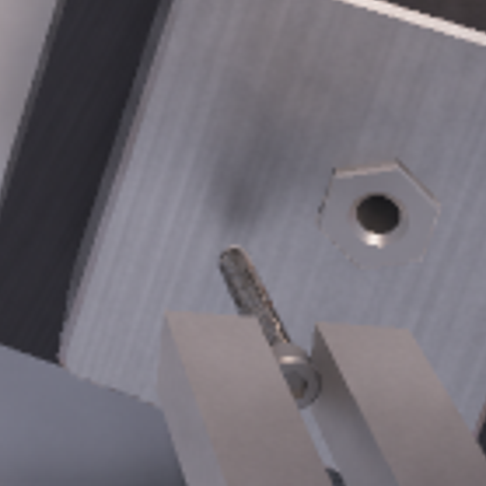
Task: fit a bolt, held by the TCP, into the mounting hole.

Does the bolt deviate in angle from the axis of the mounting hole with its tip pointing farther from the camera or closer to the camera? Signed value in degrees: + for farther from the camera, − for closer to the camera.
2.7

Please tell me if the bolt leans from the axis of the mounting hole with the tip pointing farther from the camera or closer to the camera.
Farther

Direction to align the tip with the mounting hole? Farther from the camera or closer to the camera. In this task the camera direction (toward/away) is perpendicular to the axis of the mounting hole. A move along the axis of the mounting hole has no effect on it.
Closer
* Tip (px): [234, 261]
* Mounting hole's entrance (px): [378, 218]
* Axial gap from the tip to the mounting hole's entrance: 3.6 mm
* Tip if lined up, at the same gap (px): [380, 234]
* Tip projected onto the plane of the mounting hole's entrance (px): [234, 245]
